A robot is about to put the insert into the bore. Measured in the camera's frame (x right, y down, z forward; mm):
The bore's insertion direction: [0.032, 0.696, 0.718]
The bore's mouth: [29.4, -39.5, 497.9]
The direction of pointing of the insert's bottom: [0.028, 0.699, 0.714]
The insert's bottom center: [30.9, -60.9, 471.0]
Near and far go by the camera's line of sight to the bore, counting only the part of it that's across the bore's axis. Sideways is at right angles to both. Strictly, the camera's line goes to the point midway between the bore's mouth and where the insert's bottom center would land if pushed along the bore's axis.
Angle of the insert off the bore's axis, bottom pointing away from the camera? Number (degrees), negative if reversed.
0

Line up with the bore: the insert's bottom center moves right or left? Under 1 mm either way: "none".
left

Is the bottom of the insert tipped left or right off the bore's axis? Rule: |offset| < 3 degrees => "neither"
neither

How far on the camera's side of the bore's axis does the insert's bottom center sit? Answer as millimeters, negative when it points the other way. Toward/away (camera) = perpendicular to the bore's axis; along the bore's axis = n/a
3.2
